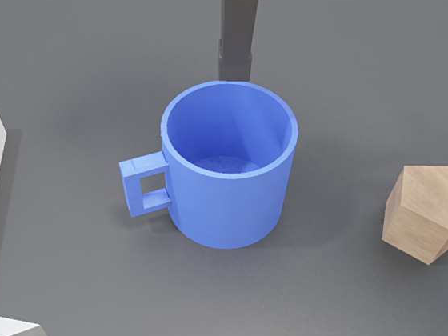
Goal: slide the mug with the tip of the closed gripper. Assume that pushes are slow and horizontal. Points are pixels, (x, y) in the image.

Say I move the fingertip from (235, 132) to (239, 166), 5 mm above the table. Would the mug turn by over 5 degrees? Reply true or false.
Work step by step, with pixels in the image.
In the image, it goes mostly down.
The center of mass is at (218, 174). Projected to the push's height, it's at (217, 197).
The push's line passes right of the center of mass.
Pushing down, right of the center of mass, turns it clockwise.
Answer: true
